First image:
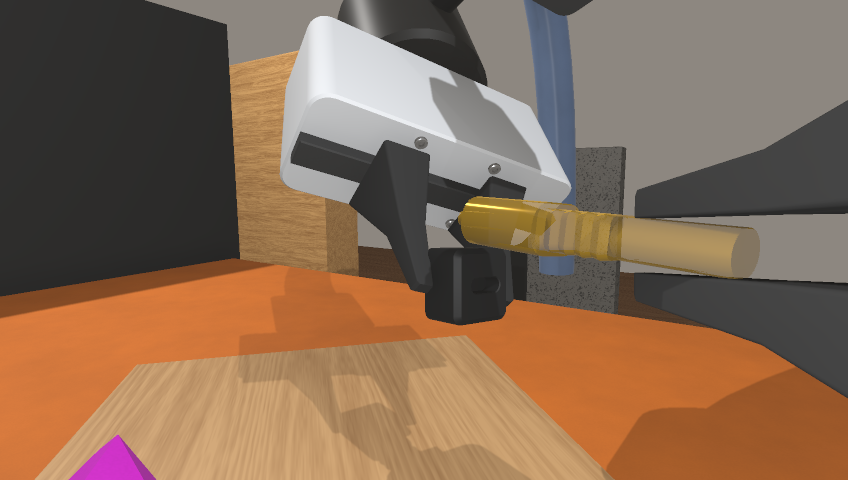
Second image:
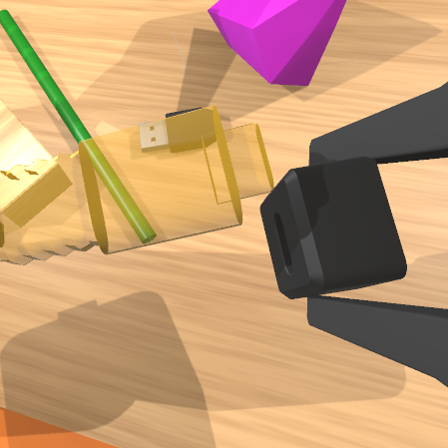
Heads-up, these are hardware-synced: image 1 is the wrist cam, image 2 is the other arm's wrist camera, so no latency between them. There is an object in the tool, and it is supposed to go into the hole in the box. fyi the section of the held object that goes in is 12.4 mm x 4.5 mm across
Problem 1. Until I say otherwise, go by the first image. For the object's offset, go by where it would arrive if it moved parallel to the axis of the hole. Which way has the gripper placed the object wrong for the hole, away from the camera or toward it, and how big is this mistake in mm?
Toward the camera, 13 mm.
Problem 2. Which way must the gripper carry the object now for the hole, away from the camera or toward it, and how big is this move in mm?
Away from the camera, 13 mm.
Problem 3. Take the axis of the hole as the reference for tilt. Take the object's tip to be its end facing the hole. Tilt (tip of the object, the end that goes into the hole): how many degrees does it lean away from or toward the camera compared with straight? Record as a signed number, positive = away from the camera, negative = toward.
-1.8°
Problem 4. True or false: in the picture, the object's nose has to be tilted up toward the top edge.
False
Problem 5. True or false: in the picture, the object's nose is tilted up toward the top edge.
True
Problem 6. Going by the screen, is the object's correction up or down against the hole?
The correction is down on the screen.
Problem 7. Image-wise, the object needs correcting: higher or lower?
Lower
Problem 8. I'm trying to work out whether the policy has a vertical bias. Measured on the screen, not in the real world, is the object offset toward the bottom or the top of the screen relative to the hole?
Top
